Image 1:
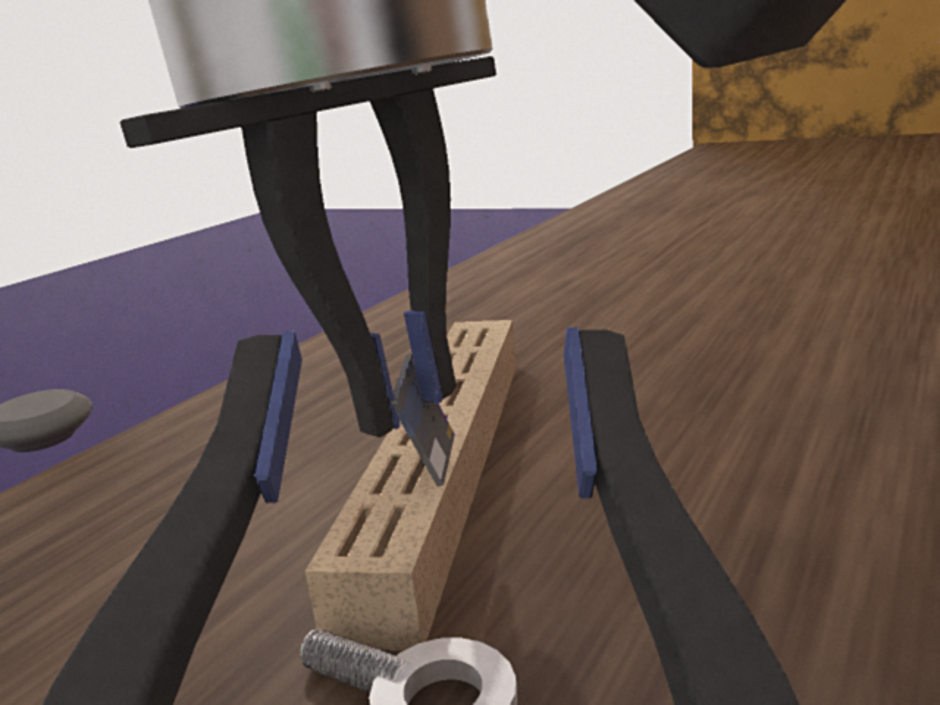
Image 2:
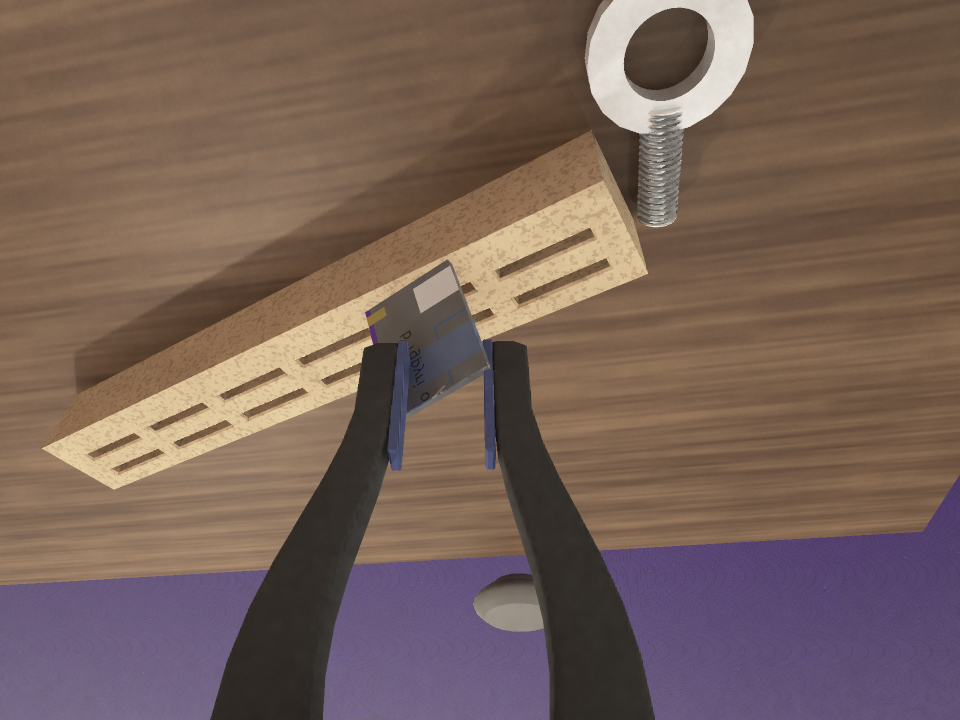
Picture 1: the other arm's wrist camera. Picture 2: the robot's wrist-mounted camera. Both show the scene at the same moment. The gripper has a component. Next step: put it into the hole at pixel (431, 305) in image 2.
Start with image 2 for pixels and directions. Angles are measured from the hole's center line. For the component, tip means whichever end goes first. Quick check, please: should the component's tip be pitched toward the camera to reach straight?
No

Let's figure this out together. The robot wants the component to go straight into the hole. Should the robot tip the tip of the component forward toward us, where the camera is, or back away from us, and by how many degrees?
Back away from us, 4.5 degrees.

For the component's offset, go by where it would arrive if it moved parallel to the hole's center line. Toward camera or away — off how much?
8.4 mm toward the camera.

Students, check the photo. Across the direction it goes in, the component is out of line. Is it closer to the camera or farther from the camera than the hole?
Closer

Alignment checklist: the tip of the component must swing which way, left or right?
right

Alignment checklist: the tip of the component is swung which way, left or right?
left

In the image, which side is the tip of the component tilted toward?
Left

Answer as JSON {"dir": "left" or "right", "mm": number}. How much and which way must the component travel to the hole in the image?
{"dir": "right", "mm": 6.2}

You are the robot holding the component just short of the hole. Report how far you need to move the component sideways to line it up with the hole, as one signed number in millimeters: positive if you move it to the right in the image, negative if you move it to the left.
+6.2 mm

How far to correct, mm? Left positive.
-6.2 mm

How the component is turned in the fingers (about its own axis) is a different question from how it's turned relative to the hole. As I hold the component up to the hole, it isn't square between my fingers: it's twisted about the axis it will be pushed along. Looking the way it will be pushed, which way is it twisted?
Counterclockwise
